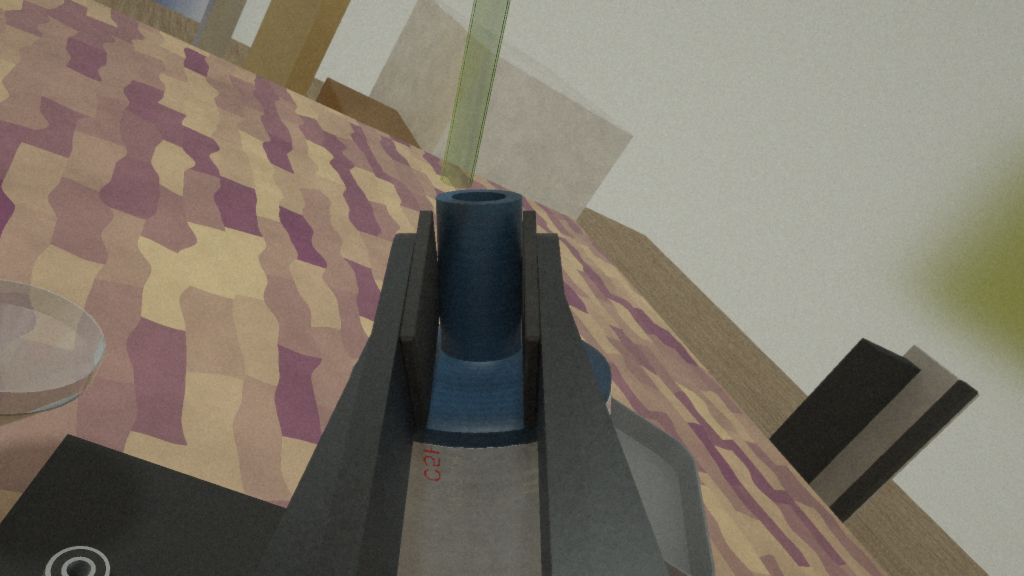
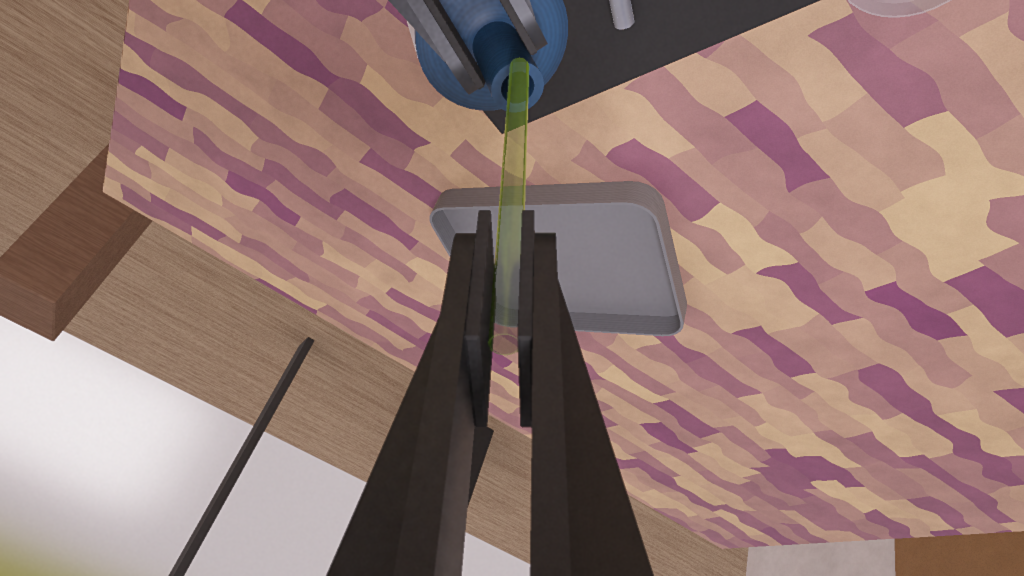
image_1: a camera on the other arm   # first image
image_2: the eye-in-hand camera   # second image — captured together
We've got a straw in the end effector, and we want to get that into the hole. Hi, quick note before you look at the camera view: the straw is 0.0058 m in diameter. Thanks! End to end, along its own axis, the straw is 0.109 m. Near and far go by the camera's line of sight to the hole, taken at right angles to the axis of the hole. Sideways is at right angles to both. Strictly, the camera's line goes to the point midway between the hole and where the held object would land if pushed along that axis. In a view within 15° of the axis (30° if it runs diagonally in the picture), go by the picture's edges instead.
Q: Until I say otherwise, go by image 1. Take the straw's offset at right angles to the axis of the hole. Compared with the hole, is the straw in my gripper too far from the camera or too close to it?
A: It's too close to the camera.
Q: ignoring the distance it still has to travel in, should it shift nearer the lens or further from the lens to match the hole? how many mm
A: further from the lens, 7.4 mm
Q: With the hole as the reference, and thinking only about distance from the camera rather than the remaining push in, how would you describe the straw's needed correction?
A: Further from the camera
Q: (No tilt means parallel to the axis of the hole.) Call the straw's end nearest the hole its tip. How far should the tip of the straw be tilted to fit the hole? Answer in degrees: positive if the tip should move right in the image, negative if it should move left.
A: +12°
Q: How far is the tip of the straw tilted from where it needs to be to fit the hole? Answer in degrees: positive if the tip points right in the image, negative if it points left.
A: -12°
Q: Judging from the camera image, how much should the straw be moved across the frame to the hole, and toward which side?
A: 4.2 mm toward the right
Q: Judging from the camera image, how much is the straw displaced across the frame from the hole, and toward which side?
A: 4.2 mm toward the left
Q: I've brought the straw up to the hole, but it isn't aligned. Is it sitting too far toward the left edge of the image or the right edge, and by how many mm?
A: The left edge, 4.2 mm
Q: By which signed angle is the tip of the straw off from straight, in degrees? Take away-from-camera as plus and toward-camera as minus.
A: +8°
